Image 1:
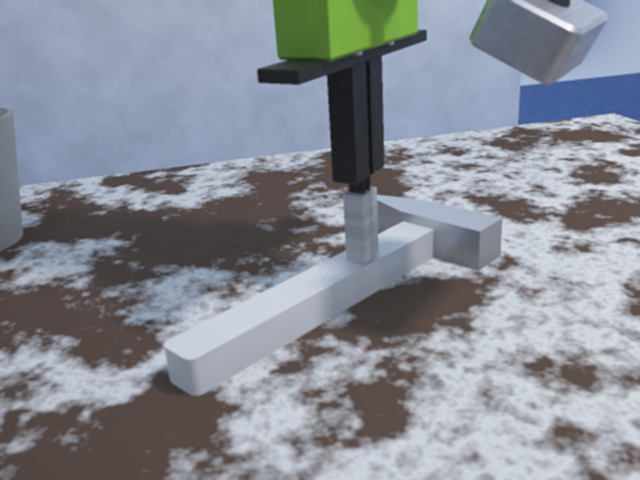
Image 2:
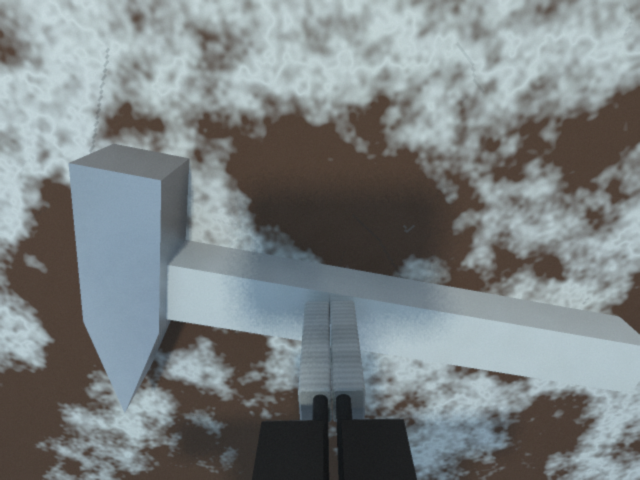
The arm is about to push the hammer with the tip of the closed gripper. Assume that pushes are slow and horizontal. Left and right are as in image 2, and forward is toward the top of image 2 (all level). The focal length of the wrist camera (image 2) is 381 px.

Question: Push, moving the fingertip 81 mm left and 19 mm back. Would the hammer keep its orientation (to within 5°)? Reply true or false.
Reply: false
